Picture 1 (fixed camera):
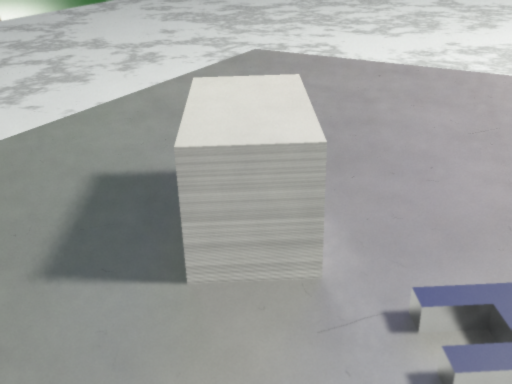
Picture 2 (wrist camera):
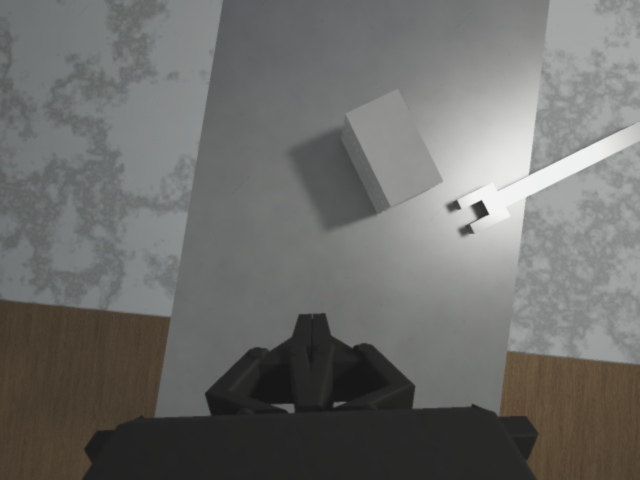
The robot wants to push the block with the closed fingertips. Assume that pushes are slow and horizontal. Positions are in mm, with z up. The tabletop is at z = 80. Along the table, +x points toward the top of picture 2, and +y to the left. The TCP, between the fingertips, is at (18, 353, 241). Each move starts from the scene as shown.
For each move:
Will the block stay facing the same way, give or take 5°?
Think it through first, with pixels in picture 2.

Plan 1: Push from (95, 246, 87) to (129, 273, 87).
Center of mass: (386, 157)
Path: (420, 213) to (394, 181)
The line of the push goes through the center of mass.
That leaves almost no lever to turn it.
Answer: Yes.

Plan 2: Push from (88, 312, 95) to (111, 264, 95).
Center of mass: (386, 157)
Path: (358, 218) to (405, 196)
Looking along the push, its line passes 41 mm right of the center of mass.
Pushing on the right turns it counterclockwise.
Answer: No.
